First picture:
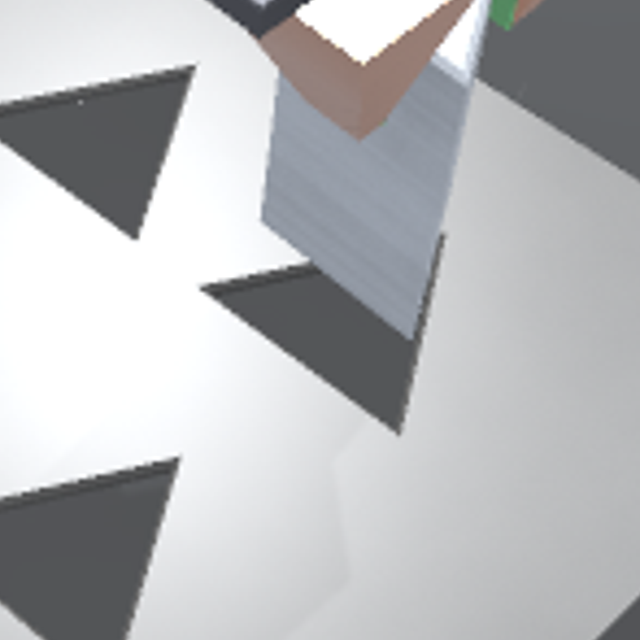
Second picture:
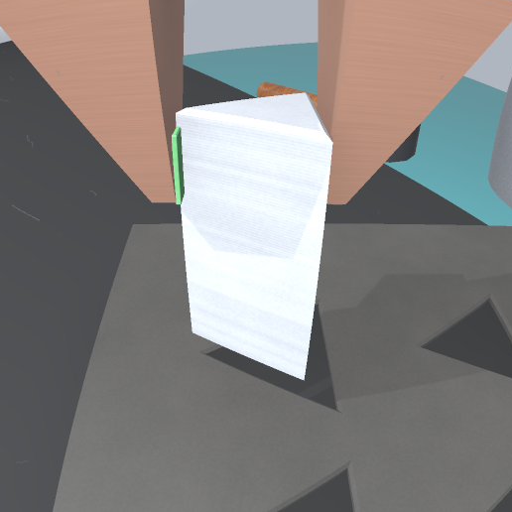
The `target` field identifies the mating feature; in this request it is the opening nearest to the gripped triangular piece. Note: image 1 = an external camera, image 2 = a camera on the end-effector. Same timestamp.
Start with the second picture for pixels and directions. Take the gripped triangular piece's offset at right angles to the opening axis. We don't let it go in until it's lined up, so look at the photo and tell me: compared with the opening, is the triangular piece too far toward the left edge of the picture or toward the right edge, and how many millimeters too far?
Toward the left edge, 7.6 mm
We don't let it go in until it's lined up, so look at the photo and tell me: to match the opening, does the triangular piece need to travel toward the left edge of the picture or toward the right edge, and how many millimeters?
Toward the right edge, 7.6 mm
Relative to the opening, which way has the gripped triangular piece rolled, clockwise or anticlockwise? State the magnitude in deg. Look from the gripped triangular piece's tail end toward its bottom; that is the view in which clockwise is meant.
1° clockwise
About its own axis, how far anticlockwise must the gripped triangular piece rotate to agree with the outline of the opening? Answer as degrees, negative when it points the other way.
1
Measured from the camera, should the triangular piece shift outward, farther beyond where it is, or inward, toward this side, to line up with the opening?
Outward
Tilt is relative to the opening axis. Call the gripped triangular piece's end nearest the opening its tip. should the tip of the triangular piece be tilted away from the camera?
yes
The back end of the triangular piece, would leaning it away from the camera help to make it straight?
No
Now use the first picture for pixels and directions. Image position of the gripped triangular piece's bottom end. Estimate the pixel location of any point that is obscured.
(373, 253)
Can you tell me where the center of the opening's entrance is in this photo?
(347, 316)
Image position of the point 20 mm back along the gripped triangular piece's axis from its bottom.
(387, 178)
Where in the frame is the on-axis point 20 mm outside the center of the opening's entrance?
(354, 240)
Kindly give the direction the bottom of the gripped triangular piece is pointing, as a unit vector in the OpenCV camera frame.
[-0.04, 0.63, 0.77]
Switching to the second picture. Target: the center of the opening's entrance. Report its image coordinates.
(287, 351)
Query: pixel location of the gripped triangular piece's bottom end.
(263, 336)
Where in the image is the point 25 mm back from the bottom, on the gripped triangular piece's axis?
(265, 265)
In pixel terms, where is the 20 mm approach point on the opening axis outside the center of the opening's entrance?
(292, 304)
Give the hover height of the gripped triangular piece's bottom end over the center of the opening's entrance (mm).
8.8
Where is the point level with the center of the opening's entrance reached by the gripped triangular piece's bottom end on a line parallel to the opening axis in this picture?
(262, 355)
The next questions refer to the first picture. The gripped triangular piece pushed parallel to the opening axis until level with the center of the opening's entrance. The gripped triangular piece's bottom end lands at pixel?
(370, 285)
